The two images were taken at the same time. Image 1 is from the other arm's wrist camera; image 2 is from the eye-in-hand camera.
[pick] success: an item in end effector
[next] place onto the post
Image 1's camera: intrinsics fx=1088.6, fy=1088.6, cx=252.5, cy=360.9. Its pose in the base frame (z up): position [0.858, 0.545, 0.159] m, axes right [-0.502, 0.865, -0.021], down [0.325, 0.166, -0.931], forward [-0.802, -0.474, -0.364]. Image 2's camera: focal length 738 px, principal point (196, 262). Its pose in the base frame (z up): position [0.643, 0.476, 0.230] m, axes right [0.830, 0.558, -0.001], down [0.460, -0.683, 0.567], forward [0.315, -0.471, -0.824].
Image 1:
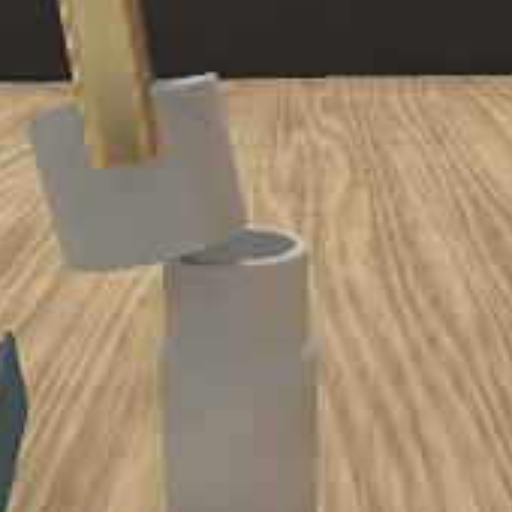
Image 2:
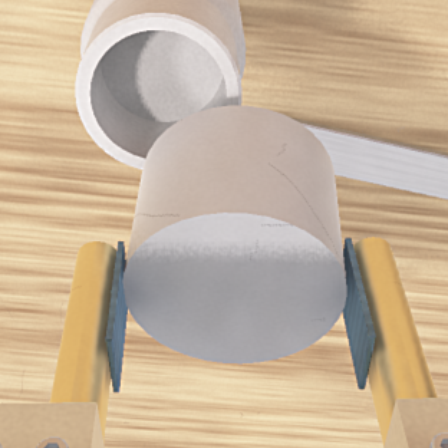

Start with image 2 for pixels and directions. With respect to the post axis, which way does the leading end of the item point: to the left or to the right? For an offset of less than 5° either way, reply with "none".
none

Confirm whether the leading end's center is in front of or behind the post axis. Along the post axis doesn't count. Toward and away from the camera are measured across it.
behind

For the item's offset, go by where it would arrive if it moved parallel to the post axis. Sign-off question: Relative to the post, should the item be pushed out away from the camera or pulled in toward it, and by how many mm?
In toward the camera, 16 mm

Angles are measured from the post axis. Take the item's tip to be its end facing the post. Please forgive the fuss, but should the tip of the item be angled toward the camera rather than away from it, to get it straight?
No
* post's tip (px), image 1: (235, 244)
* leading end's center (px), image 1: (157, 243)
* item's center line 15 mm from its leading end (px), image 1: (138, 168)
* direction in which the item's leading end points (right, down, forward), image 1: [0.22, 0.93, 0.31]
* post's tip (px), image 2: (158, 98)
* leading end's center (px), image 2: (237, 186)
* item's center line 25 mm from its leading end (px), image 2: (234, 280)
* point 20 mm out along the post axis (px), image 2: (153, 144)
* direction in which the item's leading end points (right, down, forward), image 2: [0.06, -0.71, 0.70]
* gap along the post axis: 5 mm
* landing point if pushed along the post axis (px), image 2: (236, 174)
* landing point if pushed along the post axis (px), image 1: (158, 267)

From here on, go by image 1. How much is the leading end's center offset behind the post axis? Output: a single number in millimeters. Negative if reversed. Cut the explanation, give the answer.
-15

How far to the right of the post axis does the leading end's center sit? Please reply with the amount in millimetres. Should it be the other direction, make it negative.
-16

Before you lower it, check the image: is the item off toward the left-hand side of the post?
Yes
